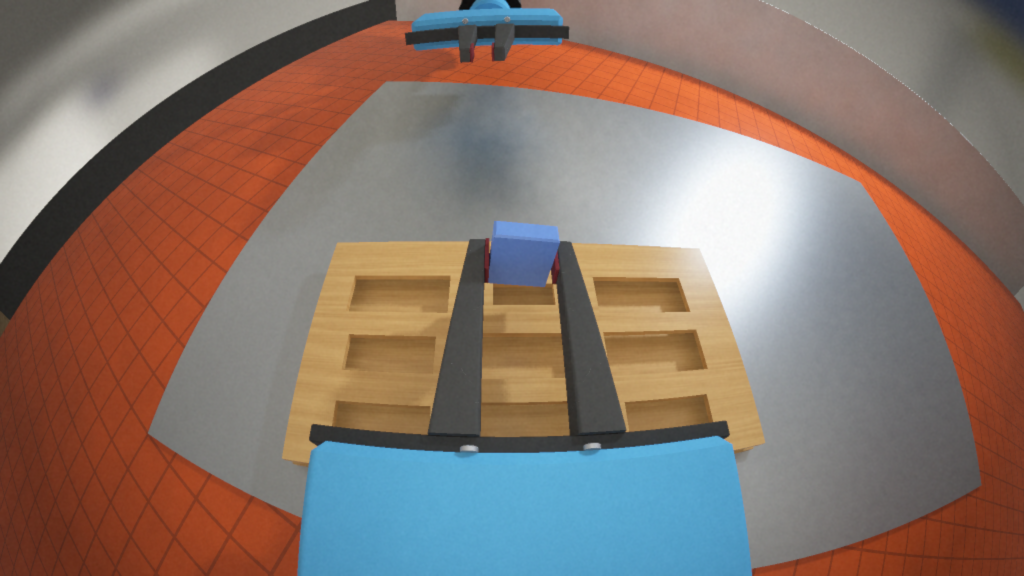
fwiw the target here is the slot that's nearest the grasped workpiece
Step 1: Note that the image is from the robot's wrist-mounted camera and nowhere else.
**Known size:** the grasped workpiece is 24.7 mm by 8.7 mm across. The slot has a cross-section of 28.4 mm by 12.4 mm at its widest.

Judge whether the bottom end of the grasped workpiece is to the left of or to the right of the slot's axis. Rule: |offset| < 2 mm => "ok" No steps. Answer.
Left

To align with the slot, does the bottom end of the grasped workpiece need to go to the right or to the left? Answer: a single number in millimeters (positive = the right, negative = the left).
4

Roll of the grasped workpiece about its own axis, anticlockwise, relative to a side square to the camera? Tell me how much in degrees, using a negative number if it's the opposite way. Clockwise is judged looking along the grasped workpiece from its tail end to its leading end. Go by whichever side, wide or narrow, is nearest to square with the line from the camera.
12

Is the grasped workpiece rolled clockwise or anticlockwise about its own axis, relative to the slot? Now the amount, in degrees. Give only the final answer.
Clockwise, 1 deg
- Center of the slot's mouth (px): (523, 293)
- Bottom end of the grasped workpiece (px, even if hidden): (515, 278)
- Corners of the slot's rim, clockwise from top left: (492, 283), (553, 283), (555, 305), (492, 305)
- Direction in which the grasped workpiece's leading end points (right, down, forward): [-0.13, 0.59, 0.79]
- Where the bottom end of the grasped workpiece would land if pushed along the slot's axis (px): (514, 294)
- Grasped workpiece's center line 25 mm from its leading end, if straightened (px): (519, 237)
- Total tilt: 5 deg
